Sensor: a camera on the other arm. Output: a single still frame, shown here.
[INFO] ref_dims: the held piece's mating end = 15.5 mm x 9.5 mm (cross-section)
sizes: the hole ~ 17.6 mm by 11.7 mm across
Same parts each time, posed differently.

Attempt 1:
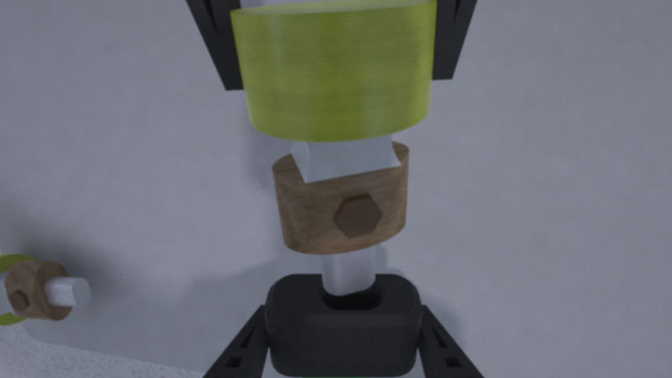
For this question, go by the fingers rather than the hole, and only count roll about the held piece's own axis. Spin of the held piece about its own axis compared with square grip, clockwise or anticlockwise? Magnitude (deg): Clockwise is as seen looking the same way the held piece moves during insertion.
Anticlockwise, 17 deg
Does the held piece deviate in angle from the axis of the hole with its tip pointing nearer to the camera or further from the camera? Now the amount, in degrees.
Further, 3 deg
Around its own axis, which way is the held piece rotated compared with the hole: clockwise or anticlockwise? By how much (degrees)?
Anticlockwise, 17 deg
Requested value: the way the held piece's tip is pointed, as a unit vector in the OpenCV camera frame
[0.05, 0.87, 0.50]

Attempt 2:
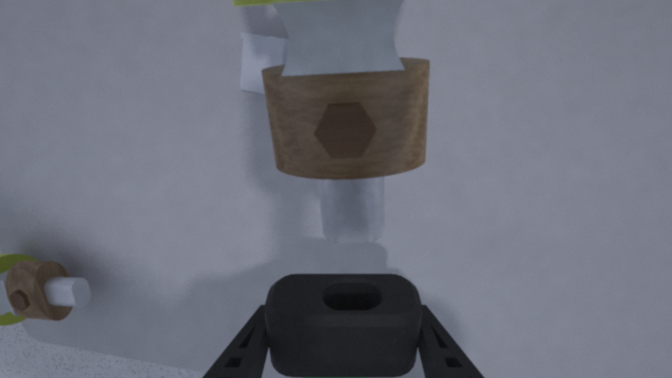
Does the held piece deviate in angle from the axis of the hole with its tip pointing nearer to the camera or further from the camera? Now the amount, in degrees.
0 deg
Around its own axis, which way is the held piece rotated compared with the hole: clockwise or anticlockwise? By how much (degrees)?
Clockwise, 3 deg
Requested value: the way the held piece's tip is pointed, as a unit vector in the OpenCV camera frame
[0.06, 0.89, 0.45]

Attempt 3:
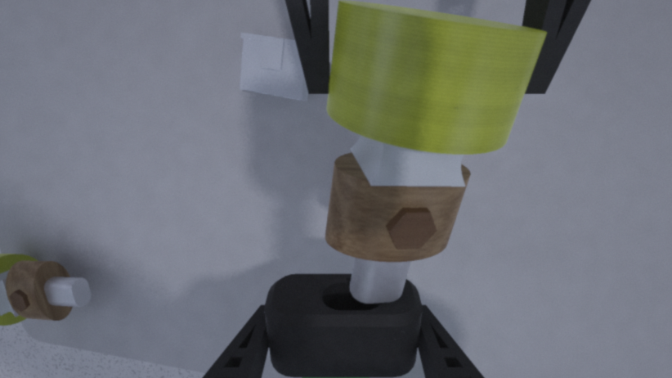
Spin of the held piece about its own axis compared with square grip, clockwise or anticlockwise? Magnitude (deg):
Anticlockwise, 13 deg
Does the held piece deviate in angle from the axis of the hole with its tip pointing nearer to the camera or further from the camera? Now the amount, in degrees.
Further, 2 deg
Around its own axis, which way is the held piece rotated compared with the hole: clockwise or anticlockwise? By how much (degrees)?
Anticlockwise, 13 deg
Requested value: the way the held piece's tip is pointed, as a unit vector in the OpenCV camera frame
[-0.13, 0.87, 0.48]

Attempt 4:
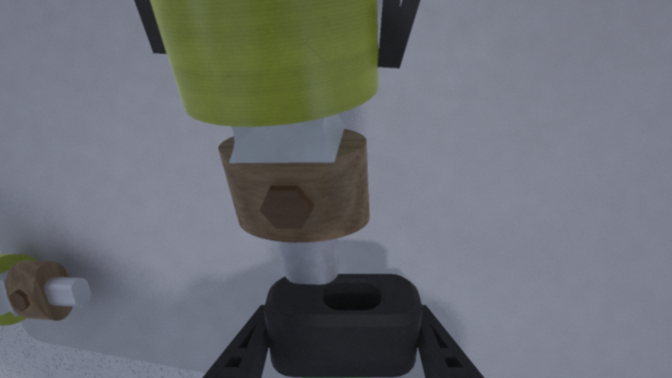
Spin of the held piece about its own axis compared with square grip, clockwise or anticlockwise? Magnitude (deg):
Anticlockwise, 1 deg
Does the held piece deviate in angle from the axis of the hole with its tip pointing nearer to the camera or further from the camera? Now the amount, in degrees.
Further, 6 deg
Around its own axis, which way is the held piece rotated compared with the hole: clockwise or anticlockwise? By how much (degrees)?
Clockwise, 7 deg
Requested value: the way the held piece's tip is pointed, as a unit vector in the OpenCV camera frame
[0.07, 0.84, 0.53]

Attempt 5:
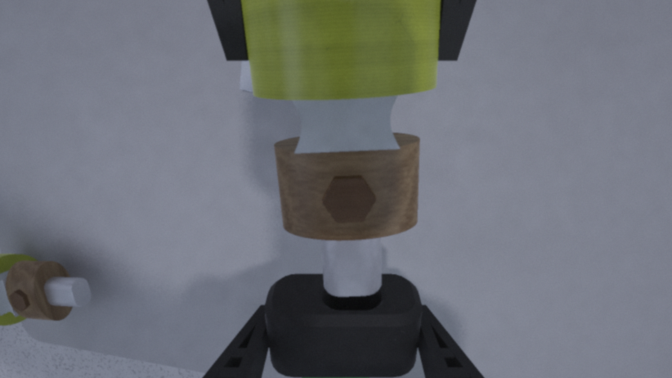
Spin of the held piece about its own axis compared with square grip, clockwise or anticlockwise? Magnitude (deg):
0 deg
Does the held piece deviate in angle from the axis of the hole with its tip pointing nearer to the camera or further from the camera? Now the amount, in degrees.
Nearer, 6 deg
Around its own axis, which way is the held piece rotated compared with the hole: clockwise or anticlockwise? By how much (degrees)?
0 deg
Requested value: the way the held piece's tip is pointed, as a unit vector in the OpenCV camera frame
[0.04, 0.93, 0.36]

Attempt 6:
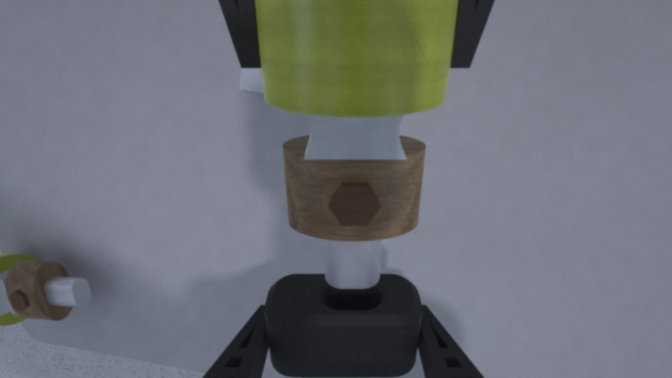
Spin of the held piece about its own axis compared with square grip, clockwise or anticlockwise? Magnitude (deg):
0 deg
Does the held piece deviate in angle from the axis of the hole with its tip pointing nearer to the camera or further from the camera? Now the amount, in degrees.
0 deg
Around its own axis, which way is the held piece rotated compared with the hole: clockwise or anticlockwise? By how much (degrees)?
0 deg
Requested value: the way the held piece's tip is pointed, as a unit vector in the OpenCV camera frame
[0.00, 0.89, 0.45]

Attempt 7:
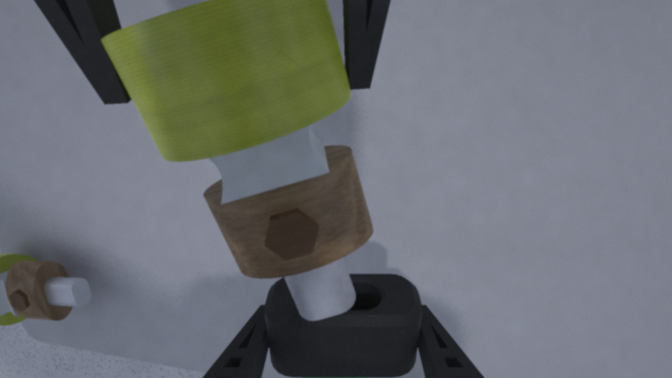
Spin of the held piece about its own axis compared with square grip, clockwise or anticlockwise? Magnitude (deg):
0 deg
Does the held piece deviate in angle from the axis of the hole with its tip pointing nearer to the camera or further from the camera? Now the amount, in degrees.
0 deg
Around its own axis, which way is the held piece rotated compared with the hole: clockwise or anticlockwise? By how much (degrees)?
Anticlockwise, 6 deg
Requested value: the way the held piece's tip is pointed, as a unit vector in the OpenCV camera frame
[0.26, 0.86, 0.43]

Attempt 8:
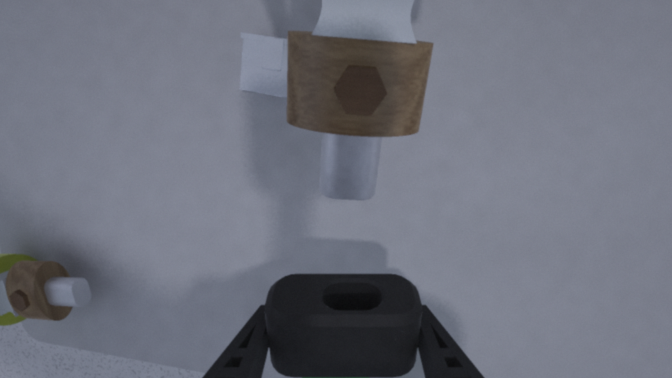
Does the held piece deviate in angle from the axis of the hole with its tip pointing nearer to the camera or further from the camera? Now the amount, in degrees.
Nearer, 1 deg
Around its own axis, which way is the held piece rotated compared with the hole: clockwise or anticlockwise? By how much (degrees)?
Anticlockwise, 2 deg
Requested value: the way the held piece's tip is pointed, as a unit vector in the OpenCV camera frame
[-0.08, 0.90, 0.43]
